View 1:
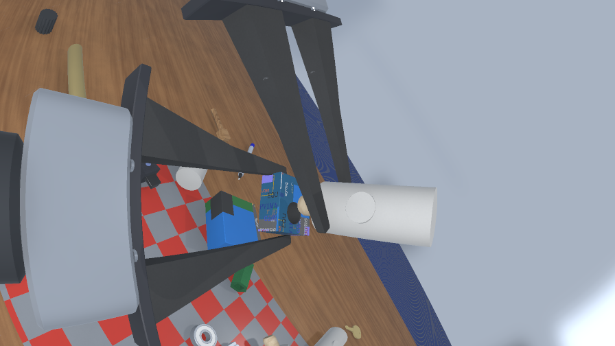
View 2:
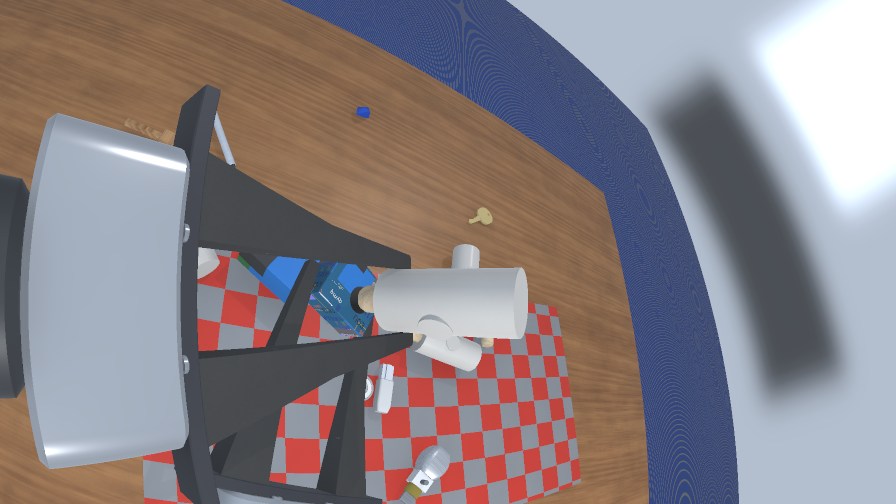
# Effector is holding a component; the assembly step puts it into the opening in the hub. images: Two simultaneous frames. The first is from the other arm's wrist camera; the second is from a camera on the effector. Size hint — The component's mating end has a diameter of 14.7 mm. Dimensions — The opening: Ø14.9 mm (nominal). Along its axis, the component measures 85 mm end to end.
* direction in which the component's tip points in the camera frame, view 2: [-0.92, 0.03, 0.39]
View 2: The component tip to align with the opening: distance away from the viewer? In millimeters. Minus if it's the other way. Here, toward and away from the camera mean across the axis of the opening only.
5.9
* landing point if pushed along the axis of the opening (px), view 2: (352, 298)
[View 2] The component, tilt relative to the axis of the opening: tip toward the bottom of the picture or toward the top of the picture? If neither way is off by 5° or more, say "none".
none
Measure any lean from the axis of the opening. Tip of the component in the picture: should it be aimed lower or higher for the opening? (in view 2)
lower
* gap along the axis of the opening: 9.4 mm
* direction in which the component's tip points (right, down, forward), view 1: [-0.83, -0.03, 0.55]
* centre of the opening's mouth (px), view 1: (294, 213)
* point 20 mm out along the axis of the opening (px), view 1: (318, 211)
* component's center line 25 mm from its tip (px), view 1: (335, 208)
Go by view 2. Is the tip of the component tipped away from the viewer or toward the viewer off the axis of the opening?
toward
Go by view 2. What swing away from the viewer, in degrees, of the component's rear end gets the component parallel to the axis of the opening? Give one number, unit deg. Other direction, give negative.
-10
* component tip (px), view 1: (302, 204)
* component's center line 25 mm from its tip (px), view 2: (404, 300)
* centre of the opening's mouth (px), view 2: (360, 300)
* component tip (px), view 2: (364, 298)
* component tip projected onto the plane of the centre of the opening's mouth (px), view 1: (291, 205)
